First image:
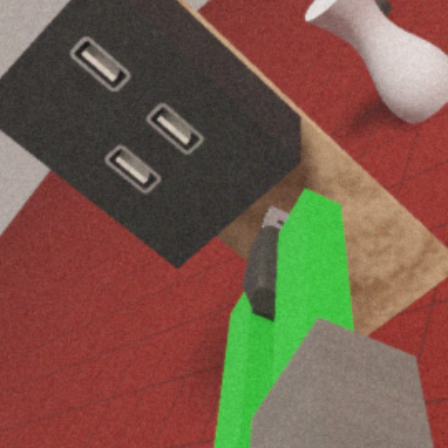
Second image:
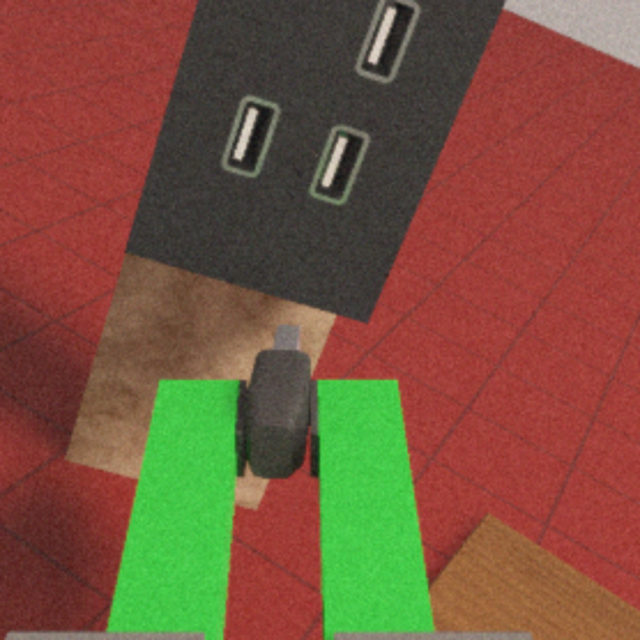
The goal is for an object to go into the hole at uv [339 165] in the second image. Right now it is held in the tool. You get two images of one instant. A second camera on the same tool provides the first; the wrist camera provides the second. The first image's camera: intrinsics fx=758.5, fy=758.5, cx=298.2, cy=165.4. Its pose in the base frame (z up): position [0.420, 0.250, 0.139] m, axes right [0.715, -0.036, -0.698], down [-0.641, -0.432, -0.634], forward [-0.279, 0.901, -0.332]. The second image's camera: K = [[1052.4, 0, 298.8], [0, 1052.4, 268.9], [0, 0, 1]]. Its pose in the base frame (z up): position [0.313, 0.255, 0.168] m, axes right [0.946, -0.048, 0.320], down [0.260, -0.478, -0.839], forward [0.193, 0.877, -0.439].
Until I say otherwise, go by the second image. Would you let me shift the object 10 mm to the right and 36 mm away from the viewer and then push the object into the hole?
No. That move goes the wrong way. Tilt the object's back end 4° to the right and 3° away from the viewer, pivoting on its tip. Twist it 19° clockwise, as seen from its back end. Shift the object 10 mm to the right and 36 mm toward the viewer. Then slide it straight in.

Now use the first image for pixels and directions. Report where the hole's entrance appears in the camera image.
(175, 129)

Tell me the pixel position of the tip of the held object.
(288, 220)

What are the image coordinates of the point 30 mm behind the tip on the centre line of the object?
(275, 294)

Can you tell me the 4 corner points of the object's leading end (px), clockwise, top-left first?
(271, 205), (312, 224), (304, 236), (264, 217)

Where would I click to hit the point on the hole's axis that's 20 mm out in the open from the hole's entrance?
(162, 165)

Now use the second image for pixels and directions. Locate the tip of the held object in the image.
(288, 352)

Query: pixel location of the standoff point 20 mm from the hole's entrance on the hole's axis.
(343, 212)

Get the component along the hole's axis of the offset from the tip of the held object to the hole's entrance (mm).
4 mm

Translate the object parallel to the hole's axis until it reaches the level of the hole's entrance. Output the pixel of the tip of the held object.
(289, 341)

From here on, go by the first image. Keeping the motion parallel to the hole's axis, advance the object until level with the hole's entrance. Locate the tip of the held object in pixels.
(288, 212)

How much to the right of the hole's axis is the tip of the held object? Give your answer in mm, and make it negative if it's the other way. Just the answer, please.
32

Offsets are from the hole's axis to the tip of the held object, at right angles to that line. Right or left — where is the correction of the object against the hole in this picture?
Left

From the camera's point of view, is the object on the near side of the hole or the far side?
The far side.

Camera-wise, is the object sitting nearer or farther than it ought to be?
farther
